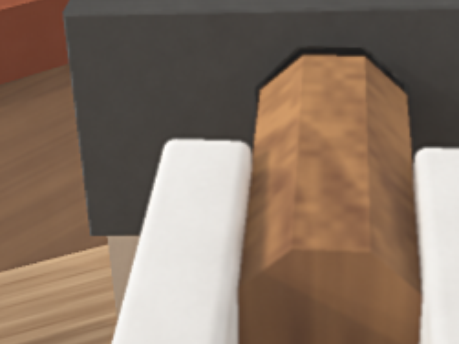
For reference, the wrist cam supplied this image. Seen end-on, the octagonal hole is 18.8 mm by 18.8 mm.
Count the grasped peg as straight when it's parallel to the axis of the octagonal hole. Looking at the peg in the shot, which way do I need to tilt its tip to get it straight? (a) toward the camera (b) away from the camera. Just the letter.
b

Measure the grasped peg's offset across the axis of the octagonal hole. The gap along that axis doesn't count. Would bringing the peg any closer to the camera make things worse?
Yes
